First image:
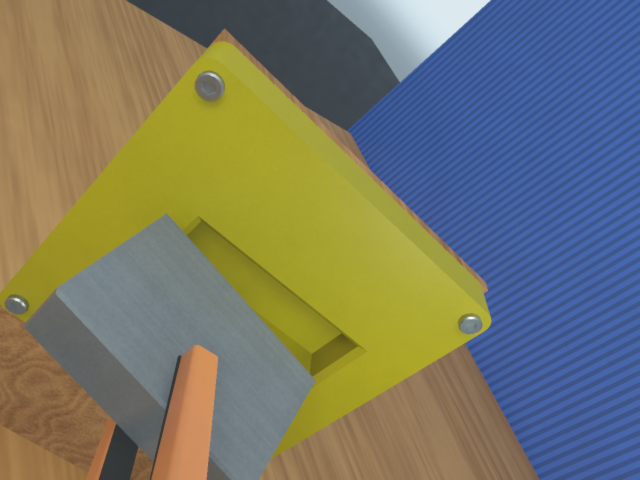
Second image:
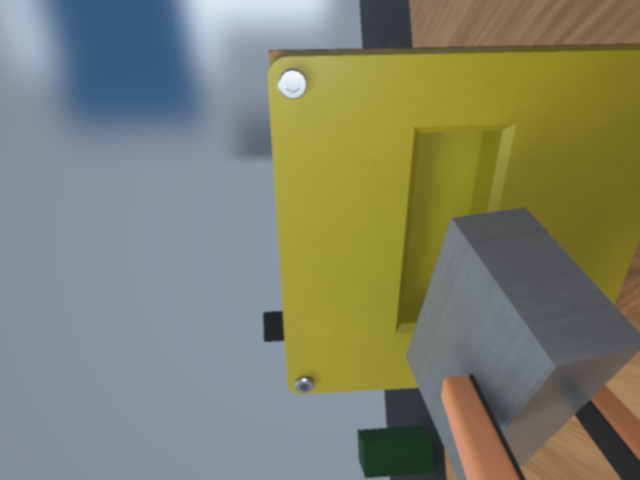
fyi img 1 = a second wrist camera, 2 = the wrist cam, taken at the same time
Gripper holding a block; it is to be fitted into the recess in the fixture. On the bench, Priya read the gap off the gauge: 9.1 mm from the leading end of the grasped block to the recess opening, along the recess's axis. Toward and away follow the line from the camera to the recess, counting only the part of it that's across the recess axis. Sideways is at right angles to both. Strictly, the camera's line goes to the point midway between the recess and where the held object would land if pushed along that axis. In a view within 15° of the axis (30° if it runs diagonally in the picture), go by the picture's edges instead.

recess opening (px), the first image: [259, 311]
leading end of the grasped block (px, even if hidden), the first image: [223, 312]
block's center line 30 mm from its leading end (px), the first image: [153, 387]
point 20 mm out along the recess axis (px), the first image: [247, 363]
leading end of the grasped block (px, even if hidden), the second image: [454, 291]
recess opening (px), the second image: [448, 241]
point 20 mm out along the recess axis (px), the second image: [476, 281]
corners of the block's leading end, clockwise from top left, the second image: [452, 217], [519, 208], [456, 343], [407, 353]
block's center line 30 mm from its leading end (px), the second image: [517, 396]
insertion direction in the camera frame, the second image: [-0.07, -0.47, 0.88]
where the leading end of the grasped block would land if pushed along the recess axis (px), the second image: [443, 273]
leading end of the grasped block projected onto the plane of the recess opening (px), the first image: [230, 290]
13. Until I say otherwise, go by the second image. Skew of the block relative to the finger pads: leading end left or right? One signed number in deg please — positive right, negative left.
-13
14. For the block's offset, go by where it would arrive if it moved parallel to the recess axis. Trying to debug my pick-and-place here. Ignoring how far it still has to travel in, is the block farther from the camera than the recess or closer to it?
Farther
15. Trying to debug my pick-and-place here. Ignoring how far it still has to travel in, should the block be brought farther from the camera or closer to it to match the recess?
Closer
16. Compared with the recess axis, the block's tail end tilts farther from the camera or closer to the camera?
farther
